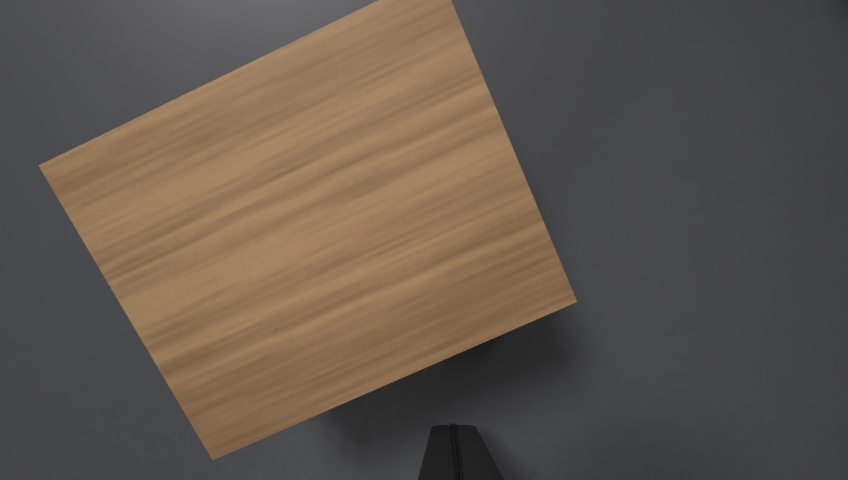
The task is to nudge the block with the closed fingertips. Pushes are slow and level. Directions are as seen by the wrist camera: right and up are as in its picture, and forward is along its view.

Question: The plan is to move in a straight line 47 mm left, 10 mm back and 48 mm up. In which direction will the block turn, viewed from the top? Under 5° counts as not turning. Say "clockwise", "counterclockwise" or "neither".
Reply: clockwise
